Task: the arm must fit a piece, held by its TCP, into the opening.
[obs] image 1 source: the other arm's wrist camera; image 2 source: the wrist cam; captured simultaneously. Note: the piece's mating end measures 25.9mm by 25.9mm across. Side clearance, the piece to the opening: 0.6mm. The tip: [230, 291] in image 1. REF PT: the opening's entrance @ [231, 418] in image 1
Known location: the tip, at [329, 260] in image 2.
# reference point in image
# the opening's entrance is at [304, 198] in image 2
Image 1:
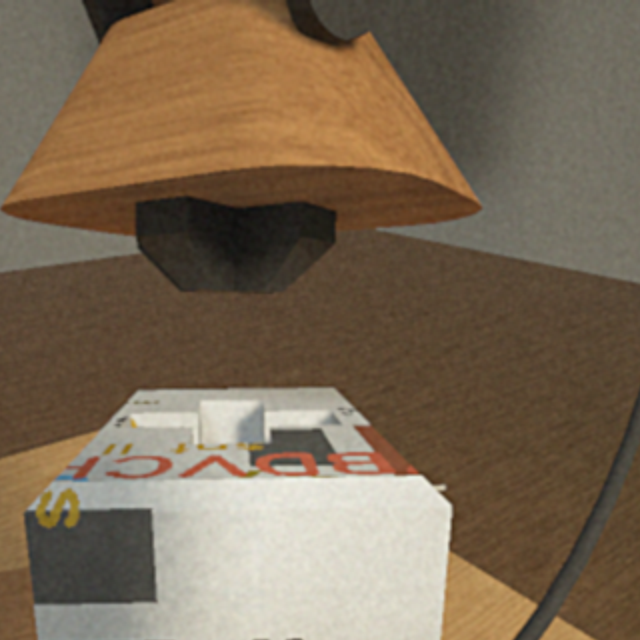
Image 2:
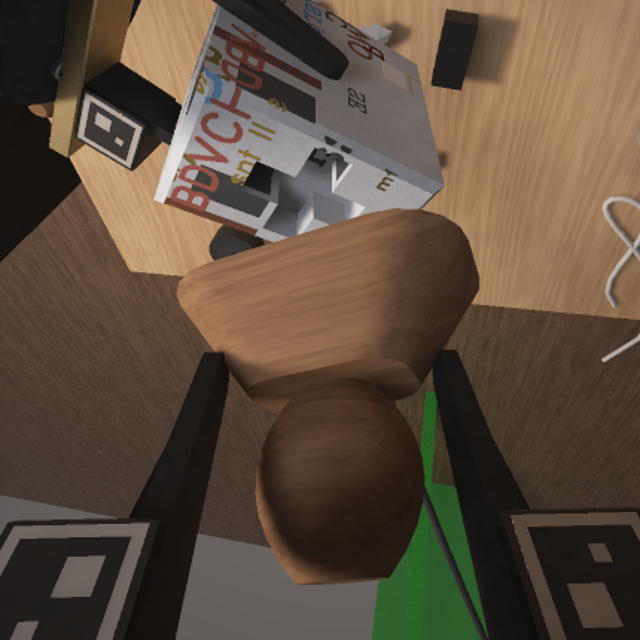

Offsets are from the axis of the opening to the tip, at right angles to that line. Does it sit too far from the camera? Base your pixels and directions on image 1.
Yes.
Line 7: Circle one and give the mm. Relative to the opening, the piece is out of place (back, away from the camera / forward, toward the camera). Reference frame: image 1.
Back, away from the camera, 6.3 mm
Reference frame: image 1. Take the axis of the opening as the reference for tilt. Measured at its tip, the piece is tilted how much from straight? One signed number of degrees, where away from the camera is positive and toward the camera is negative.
-2°
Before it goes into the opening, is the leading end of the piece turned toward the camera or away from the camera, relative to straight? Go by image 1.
toward
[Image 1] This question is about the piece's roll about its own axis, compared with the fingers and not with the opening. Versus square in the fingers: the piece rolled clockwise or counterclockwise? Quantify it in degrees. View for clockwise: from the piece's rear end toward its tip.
23 deg counterclockwise
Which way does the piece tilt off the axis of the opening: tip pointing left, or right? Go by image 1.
left
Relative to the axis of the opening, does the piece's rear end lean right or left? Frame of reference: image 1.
right
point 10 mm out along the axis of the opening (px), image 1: [229, 339]
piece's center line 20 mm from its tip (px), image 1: [232, 122]
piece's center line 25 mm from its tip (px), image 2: [333, 369]
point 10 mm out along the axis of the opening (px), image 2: [303, 231]
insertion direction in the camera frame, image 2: [-0.03, -0.80, 0.60]
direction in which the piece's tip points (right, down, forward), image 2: [-0.06, -0.82, 0.56]
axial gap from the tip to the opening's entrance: 15.6 mm
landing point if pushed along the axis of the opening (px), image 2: [328, 209]
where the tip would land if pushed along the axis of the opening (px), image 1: [232, 409]
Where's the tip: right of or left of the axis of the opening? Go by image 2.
right
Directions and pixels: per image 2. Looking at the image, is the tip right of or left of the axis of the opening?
right
